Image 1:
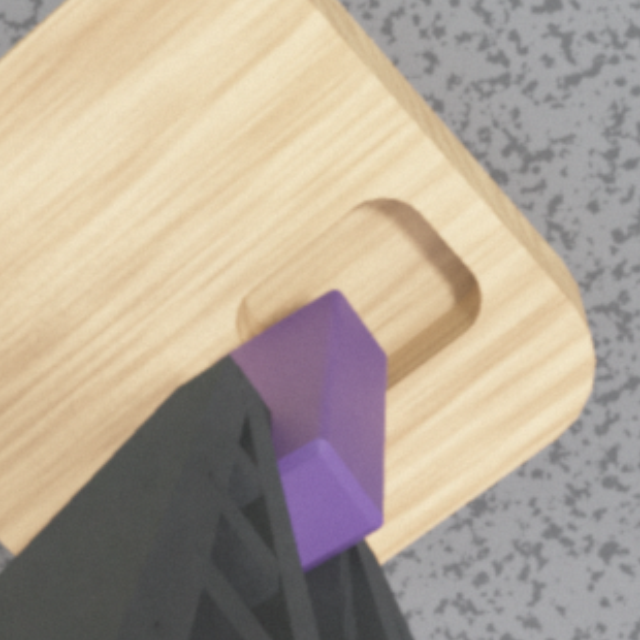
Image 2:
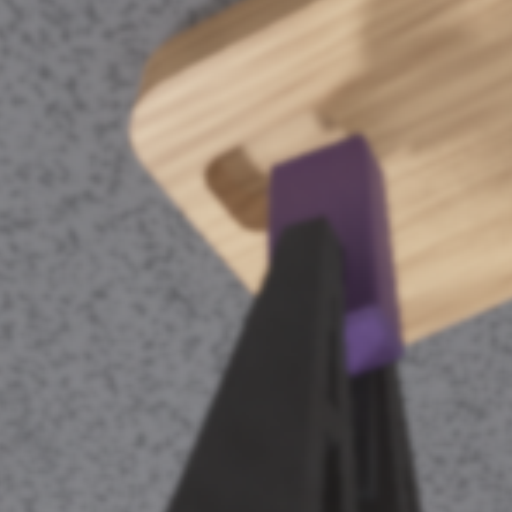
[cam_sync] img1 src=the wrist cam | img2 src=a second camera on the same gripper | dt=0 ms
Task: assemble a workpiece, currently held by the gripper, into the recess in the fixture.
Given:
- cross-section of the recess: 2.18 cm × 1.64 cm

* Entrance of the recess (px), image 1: (357, 311)
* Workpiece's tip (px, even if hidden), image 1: (301, 358)
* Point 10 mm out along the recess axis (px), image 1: (354, 352)
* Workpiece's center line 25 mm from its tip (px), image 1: (284, 479)
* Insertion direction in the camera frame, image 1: [0.08, -0.33, 0.94]
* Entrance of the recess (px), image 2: (285, 175)
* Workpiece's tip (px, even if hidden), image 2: (327, 167)
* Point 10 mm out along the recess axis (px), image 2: (285, 222)
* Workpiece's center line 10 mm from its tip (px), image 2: (329, 215)
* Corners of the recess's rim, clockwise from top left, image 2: (190, 168), (322, 102), (379, 182), (251, 242)
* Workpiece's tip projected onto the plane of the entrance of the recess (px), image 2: (326, 157)
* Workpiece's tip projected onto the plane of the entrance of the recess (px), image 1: (302, 348)

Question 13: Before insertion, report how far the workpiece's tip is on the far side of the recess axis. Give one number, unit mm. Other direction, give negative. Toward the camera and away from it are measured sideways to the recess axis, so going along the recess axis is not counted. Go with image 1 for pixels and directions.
5

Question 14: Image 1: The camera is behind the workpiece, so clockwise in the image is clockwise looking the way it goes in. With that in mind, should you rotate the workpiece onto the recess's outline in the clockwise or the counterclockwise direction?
Rotate it in the counterclockwise direction.

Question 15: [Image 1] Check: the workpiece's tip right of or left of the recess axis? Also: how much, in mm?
Left, 5 mm

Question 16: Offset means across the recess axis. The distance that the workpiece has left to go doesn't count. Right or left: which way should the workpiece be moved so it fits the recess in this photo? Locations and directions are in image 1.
right

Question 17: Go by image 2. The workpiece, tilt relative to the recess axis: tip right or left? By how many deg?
Right, 0.5 degrees
